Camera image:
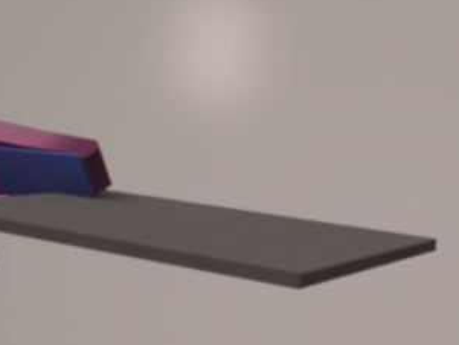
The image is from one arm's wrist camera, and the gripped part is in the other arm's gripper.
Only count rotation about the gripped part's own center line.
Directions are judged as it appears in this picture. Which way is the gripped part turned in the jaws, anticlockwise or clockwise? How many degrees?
23° clockwise
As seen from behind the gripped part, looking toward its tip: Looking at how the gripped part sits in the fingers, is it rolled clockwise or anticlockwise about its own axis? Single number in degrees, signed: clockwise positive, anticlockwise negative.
-23
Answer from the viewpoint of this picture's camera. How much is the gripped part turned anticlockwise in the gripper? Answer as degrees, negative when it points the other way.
-23
